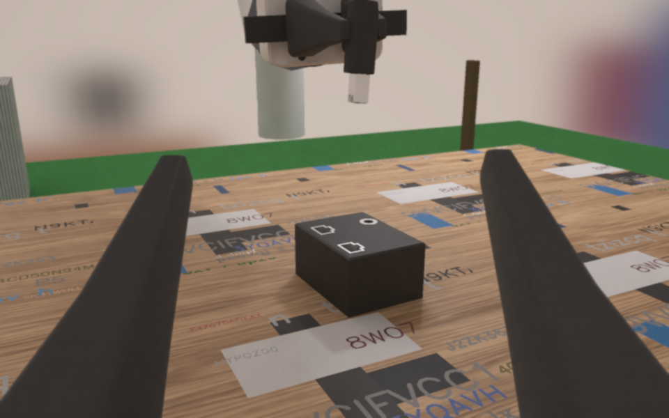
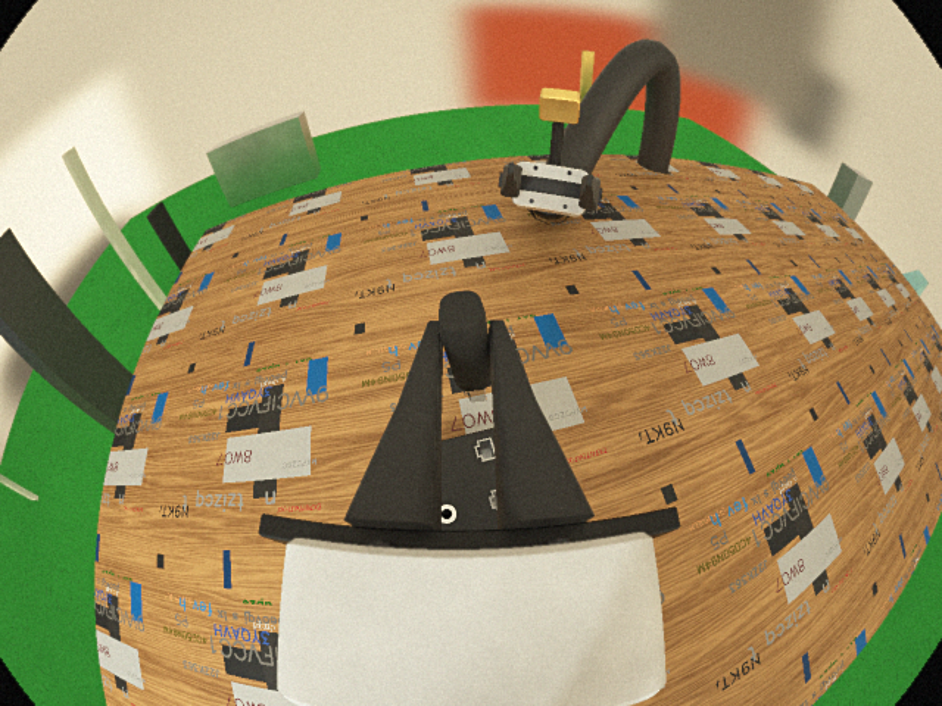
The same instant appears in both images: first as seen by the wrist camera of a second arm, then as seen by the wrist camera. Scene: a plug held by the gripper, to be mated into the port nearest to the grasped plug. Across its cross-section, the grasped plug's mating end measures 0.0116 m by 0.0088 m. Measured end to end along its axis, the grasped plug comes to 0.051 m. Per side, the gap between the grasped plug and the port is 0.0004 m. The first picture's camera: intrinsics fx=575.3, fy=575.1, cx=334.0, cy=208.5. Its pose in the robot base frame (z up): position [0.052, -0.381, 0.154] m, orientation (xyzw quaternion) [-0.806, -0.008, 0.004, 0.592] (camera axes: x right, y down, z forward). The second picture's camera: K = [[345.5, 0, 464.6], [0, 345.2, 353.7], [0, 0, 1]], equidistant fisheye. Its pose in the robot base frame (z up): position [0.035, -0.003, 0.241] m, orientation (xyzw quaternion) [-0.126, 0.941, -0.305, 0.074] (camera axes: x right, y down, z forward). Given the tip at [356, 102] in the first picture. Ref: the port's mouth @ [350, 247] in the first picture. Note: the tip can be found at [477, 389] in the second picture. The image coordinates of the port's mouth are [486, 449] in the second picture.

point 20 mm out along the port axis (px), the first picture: [351, 213]
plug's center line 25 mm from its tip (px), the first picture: [360, 53]
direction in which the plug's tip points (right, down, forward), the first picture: [-0.06, 0.97, 0.24]
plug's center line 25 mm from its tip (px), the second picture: [470, 356]
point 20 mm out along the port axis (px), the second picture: [486, 437]
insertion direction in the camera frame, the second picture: [0.06, 0.59, 0.80]
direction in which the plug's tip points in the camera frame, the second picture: [0.13, 0.55, 0.82]
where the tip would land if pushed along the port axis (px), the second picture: [481, 454]
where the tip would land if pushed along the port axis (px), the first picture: [354, 244]

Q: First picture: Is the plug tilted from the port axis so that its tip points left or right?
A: left

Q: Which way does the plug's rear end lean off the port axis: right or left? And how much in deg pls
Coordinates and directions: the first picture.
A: 3 deg right

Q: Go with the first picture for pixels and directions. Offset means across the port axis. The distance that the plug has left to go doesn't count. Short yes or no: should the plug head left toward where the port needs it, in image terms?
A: Yes

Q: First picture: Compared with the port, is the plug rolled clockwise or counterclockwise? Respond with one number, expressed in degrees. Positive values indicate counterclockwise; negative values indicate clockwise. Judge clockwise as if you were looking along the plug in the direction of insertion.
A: -13

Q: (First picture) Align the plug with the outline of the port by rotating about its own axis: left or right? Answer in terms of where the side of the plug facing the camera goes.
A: right

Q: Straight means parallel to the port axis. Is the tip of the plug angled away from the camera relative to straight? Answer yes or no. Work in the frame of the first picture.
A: no

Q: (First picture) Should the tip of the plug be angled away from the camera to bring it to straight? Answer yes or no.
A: yes

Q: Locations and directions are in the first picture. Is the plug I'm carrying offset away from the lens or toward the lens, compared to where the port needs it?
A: It's offset away from the lens.

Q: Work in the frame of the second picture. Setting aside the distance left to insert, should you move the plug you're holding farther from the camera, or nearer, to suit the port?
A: Farther
